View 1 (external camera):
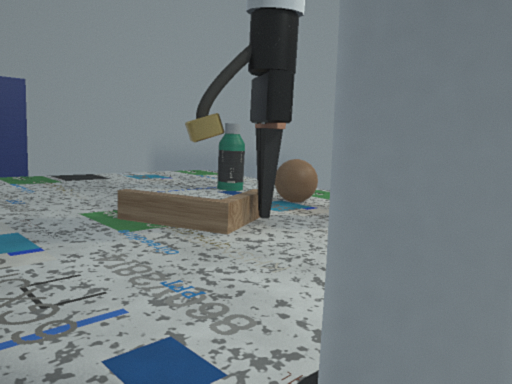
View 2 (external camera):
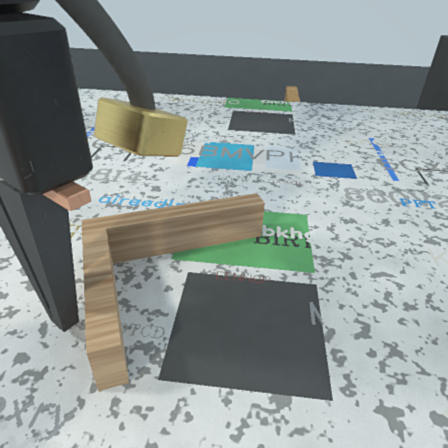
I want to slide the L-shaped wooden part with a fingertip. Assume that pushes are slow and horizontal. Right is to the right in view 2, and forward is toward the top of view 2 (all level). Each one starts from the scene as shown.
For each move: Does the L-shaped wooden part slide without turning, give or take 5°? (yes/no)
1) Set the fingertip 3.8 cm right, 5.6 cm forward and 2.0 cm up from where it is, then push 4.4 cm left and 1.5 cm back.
yes
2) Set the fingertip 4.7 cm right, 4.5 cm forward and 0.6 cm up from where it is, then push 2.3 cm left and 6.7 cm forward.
yes
